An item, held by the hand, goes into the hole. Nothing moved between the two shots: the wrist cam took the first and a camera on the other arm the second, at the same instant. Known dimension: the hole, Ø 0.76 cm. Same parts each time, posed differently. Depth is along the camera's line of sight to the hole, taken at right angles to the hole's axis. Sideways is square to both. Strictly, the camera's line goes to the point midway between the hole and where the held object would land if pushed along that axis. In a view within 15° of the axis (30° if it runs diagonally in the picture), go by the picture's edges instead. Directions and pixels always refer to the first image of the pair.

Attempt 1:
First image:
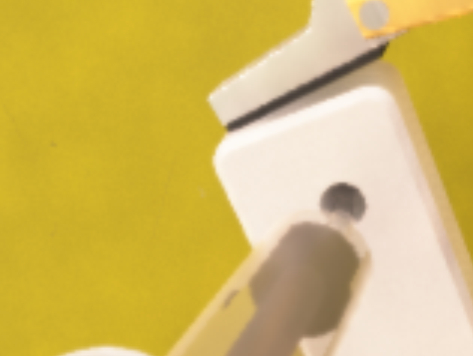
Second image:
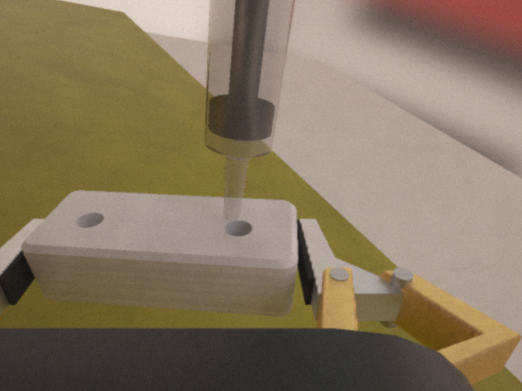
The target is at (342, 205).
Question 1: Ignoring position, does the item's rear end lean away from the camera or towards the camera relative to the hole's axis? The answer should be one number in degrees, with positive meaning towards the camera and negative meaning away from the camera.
+3.1
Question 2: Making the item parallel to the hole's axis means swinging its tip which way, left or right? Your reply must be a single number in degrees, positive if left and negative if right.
+5.6
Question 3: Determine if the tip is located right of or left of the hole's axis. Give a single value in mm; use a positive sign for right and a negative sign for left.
+0.6
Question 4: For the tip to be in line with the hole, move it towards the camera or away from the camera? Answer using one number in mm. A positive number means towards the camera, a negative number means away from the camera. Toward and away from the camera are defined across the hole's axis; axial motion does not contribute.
+2.0
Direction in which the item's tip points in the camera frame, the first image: [0.14, -0.44, 0.89]
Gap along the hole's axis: 3.1 mm

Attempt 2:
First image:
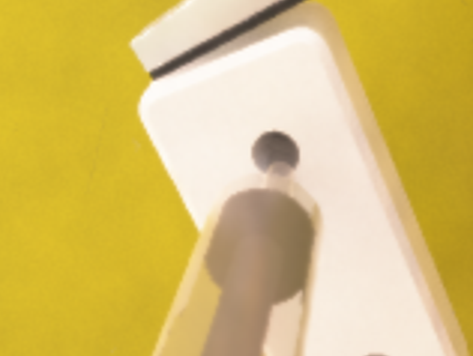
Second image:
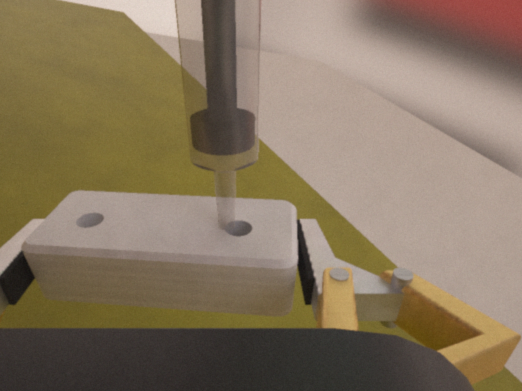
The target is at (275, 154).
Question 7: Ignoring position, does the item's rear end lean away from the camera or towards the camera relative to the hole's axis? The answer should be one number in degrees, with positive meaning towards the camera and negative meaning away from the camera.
0.0
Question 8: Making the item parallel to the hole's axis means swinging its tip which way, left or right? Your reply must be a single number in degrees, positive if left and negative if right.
0.0
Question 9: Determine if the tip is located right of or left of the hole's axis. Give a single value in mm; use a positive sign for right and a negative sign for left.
+1.6
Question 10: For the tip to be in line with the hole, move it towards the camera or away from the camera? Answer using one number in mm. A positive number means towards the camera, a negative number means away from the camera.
+3.0
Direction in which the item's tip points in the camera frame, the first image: [0.02, -0.55, 0.84]
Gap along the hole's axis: 0.1 mm

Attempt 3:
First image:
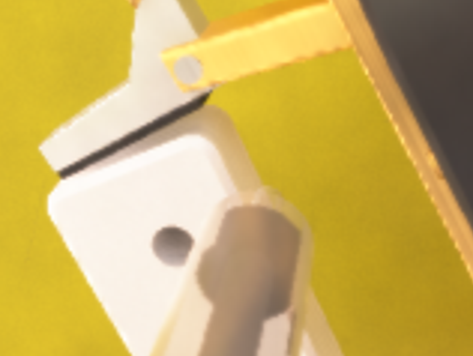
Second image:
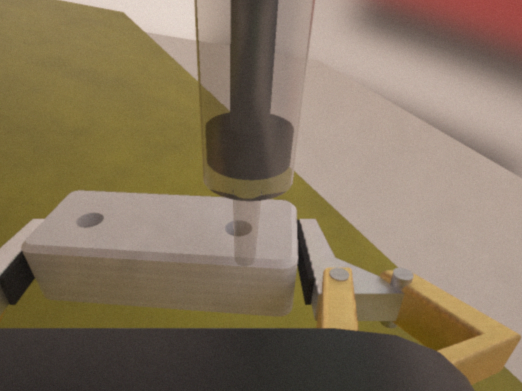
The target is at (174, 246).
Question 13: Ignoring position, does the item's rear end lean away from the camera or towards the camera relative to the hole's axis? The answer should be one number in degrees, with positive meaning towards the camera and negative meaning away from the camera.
+2.7
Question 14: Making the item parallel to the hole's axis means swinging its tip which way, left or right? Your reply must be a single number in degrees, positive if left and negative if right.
0.0
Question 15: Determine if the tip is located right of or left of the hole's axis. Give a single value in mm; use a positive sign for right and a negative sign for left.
+11.8
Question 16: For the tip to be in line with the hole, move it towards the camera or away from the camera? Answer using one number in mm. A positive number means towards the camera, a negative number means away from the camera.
-16.6
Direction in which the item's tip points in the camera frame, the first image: [0.00, -0.49, 0.87]
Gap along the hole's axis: 6.1 mm
